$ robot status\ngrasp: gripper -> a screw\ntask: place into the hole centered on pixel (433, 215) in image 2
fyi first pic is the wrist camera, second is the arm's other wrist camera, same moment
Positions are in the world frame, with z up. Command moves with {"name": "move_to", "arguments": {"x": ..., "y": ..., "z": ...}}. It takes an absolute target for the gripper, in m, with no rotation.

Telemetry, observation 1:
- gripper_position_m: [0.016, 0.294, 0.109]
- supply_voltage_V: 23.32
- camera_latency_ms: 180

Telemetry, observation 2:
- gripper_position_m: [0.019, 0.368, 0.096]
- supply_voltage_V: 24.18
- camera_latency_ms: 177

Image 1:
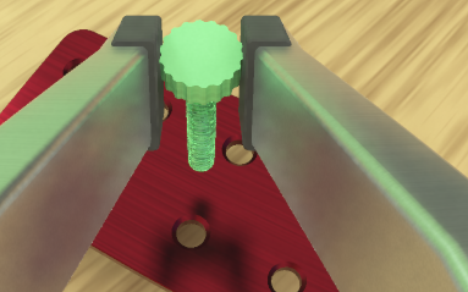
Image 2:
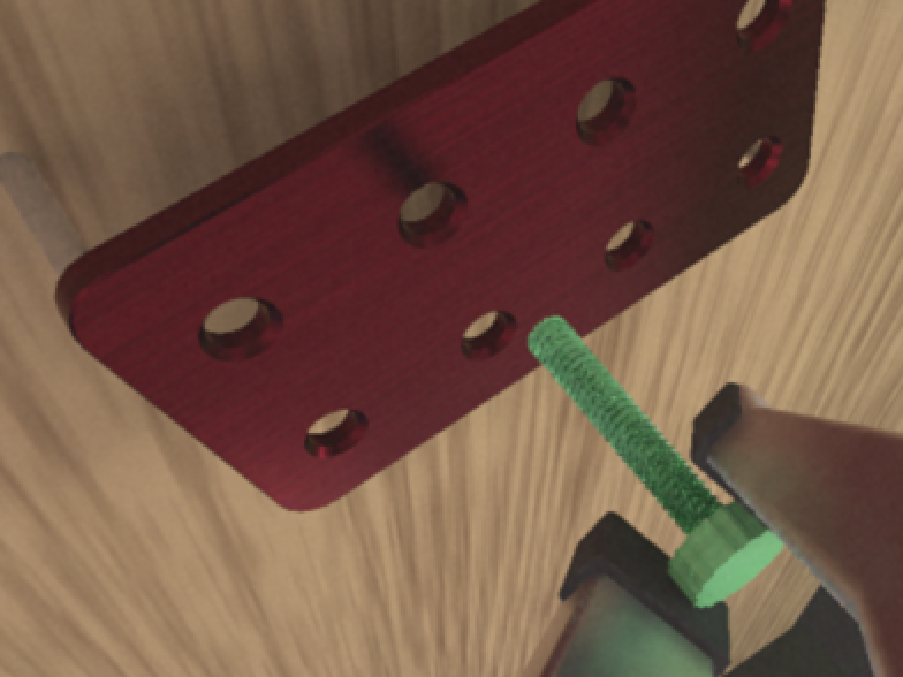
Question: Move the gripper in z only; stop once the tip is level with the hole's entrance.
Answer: {"name": "move_to", "arguments": {"x": 0.019, "y": 0.368, "z": 0.077}}

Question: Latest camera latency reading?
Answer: 177 ms

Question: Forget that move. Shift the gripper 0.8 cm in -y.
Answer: {"name": "move_to", "arguments": {"x": 0.019, "y": 0.360, "z": 0.096}}

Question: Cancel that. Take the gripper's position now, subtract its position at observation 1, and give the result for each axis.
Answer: [0.003, 0.074, -0.013]
